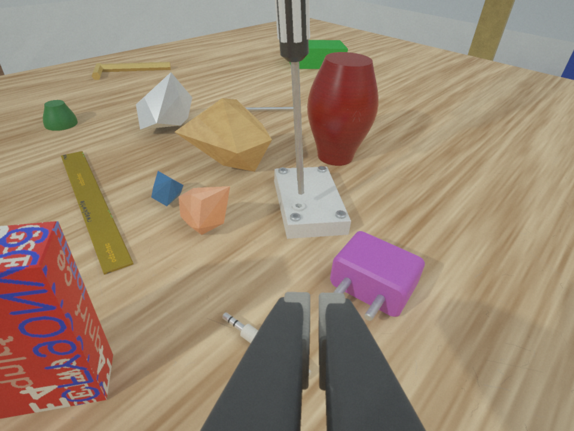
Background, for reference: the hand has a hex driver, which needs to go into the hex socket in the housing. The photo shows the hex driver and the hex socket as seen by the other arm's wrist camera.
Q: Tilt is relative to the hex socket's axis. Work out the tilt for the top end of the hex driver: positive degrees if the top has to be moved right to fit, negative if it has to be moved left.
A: +6°
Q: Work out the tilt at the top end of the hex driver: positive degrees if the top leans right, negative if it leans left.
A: -6°
